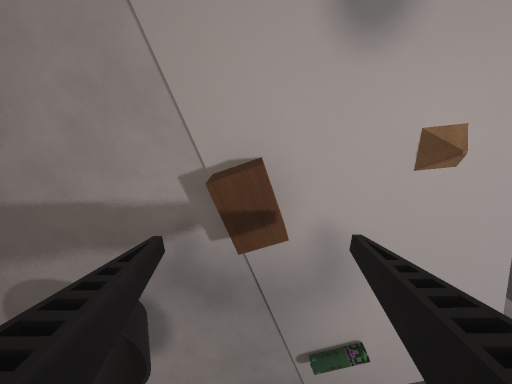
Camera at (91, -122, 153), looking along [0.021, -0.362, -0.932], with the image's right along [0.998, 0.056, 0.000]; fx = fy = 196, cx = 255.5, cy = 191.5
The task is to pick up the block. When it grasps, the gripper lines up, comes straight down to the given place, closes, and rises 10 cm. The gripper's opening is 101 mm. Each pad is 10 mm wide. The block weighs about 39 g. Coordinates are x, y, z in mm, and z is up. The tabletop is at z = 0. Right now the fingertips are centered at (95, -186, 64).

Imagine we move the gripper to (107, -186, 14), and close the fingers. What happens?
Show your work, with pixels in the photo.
Open fingertips: (207, 205) and (336, 204)
Their height above the table: 14 mm
Way in: clear.
The fingers overlap it by 10 mm from their tips.
Width at the pads: 44 mm
Once gripped, the pads press on it about 10° from head-on.
Weight: about 39 g
Center of mass: (249, 206), 2 mm horizontally from the middle of where it's gripped
The pads can hold that.
Answer: It's held firmly, and lifts cleanly.

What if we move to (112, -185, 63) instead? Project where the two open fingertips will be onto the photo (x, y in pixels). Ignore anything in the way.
(195, 241) and (379, 240)

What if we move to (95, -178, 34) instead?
(182, 206) and (332, 205)
